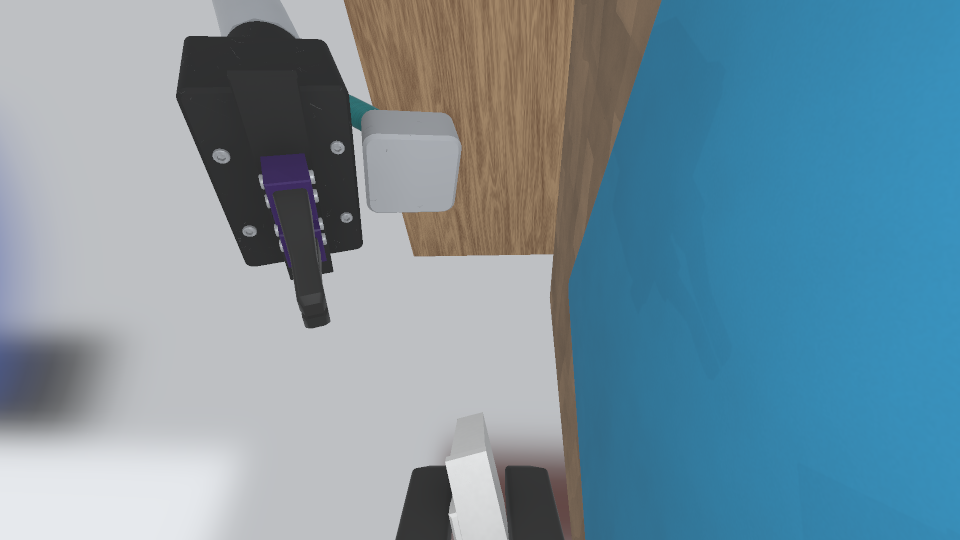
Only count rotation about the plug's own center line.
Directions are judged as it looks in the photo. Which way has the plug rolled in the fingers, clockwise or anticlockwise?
Anticlockwise
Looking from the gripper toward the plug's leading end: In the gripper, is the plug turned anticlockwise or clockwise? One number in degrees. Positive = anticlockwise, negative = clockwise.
14
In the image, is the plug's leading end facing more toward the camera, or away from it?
Away
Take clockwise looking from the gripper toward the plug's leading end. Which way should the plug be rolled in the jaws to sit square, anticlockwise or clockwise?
Clockwise
